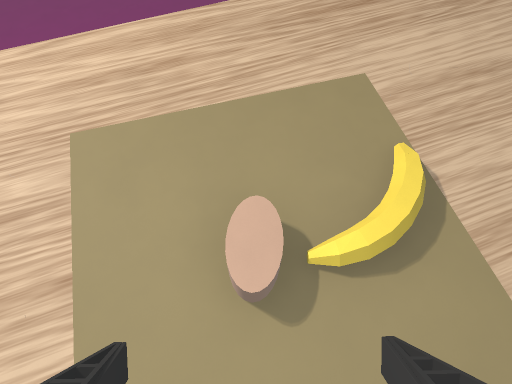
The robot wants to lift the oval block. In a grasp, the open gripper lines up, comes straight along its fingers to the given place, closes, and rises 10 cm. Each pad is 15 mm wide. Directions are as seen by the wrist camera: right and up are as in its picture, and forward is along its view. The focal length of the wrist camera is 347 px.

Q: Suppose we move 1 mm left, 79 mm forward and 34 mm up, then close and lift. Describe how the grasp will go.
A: The fingers miss it, and close on air.
